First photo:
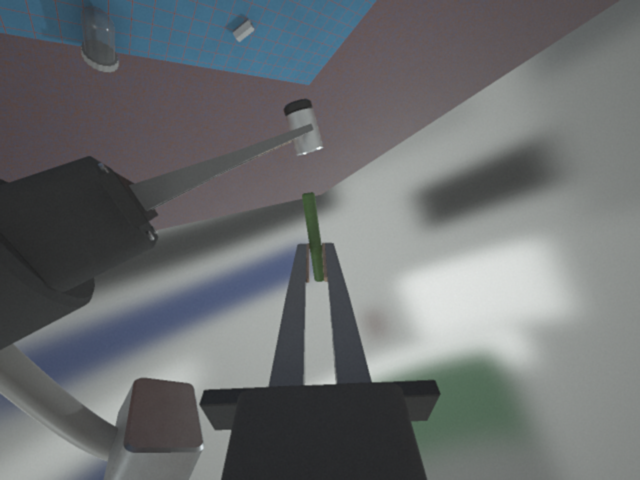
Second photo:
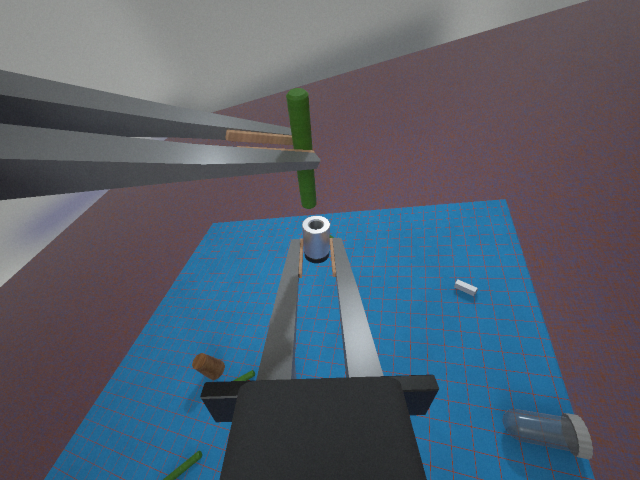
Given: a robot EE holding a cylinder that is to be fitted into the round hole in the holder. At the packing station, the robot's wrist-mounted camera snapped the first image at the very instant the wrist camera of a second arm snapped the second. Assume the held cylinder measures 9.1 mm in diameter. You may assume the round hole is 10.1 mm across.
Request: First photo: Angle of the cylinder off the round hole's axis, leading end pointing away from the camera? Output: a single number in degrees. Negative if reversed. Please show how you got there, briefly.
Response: Leading end at [307, 192]
50 mm back along its center line: [317, 261]
If it were straight, that would be at [327, 256]
The difference has a component of 2.8 px closer to the camera
At about 0.47 px/mm, that's 2.8 / 0.47 = 6.0 mm
Its rear end leans asin(6.0 / 50) = 7° that way, so its leading end points farther from the camera
Final answer: 7
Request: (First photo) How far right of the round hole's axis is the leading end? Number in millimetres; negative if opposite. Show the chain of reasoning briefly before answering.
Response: Leading end at [307, 192], round hole at [310, 151]
Gap along the axis ≈ 26.3 mm
Pushed straight in, it lands at [296, 154]
Its miss has a component of 13.8 px left
Scale that way ≈ 1.44 px/mm
Offset = 13.8 / 1.44 = 9.6 mm
Final answer: -9.6
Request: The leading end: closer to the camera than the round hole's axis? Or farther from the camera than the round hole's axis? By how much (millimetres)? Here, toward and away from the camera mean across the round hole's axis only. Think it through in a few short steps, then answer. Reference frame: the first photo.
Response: The first photo: leading end at [307, 192], round hole at [310, 151]
The second photo: leading end at [309, 204], round hole at [316, 224]
Let g be the gap along the axis, d the offset away from the first photo's camera, and s the offset to the right in the first photo
s ≈ -9.5 mm
In the first photo it looks 25.9 mm out along the axis: 1.0 g + 0.04 d = 25.9
In the second photo it looks -3.8 mm across the axis (right is positive): 0.88 d - 0.47 s = -3.8
Solving: g = 26.3 mm, d = -9.4 mm
Final answer: closer, 9.4 mm
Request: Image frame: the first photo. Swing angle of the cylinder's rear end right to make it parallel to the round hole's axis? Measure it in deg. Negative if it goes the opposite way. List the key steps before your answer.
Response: Leading end at [307, 192]
50 mm back along its center line: [317, 261]
If it were straight, that would be at [327, 256]
The difference has a component of 9.7 px left
At about 1.34 px/mm, that's 9.7 / 1.34 = 7.2 mm
Its rear end leans asin(7.2 / 50) = 8° that way, so its leading end points right
Final answer: 8
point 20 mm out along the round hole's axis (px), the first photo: [317, 179]
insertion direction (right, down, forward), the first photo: [-0.28, -0.92, -0.28]
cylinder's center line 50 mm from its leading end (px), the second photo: [300, 126]
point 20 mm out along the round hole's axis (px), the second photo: [315, 200]
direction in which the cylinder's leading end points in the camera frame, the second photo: [0.04, 0.58, 0.81]
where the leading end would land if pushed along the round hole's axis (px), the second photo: [310, 236]
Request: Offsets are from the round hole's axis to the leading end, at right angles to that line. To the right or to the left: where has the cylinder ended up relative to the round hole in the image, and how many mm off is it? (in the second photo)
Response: To the left, 4.0 mm
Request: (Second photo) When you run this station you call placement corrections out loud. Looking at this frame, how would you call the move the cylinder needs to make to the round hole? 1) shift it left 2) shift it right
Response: 2
